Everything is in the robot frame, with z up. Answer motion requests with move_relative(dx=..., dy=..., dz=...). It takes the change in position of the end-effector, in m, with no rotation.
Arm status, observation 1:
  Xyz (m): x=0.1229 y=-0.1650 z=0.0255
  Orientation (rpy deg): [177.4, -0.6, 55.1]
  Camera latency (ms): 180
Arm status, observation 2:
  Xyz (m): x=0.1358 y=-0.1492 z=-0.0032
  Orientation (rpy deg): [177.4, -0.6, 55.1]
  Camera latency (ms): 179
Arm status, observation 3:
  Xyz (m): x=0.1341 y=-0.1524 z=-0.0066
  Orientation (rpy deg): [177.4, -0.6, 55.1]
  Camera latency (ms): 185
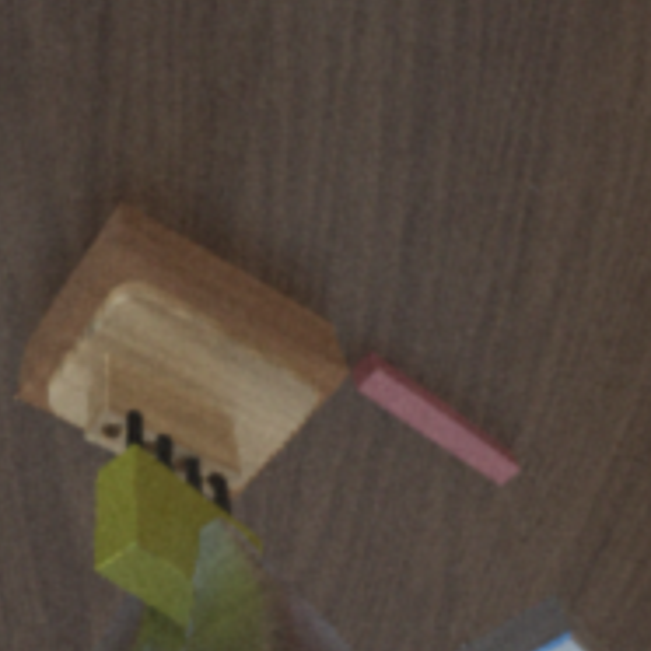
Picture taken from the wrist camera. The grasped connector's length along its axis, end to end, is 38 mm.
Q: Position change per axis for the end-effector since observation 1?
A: x=0.0112 y=0.0126 z=-0.0321
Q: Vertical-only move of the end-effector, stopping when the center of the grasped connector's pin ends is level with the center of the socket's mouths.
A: move_relative(dx=0.0000, dy=0.0000, dz=-0.0021)
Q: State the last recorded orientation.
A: [177.4, -0.6, 55.1]
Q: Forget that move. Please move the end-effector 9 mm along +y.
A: move_relative(dx=0.0000, dy=0.0090, dz=0.0000)
